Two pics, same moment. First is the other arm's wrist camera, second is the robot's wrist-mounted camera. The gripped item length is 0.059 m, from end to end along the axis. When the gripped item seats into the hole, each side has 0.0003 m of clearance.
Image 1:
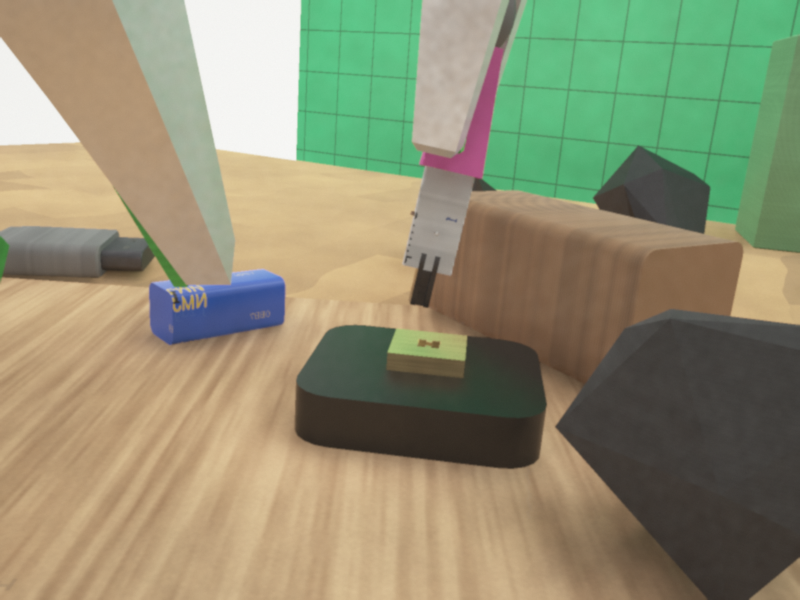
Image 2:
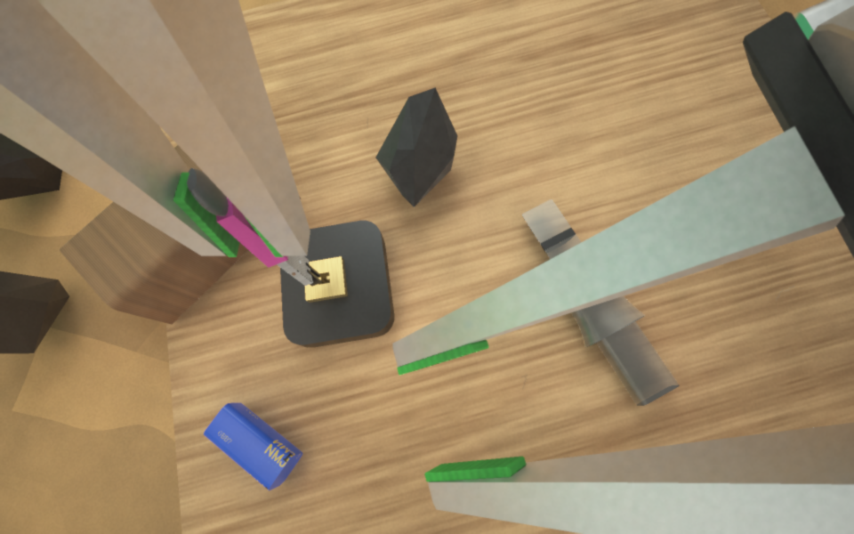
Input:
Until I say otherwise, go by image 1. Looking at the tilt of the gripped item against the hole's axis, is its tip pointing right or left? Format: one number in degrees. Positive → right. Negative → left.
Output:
-9
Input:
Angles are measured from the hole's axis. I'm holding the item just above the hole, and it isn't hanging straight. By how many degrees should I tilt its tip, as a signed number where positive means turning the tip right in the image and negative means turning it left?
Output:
9°
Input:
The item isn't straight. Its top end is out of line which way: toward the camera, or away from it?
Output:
away
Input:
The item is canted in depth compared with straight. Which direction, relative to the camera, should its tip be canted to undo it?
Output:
Away from the camera
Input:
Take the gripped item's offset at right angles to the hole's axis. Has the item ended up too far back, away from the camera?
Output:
Yes
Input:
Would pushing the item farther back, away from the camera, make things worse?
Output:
Yes
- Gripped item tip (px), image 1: (418, 304)
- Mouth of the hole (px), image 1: (429, 343)
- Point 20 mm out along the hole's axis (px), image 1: (437, 242)
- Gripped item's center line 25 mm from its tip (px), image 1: (449, 175)
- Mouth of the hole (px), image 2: (323, 278)
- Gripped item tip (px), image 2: (316, 280)
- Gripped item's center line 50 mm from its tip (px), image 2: (219, 202)
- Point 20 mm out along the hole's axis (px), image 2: (304, 261)
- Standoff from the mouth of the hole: 7.4 mm
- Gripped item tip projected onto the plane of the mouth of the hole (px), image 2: (322, 285)
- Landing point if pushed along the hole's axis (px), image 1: (415, 341)
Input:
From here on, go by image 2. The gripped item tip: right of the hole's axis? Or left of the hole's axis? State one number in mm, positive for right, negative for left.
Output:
-0.2
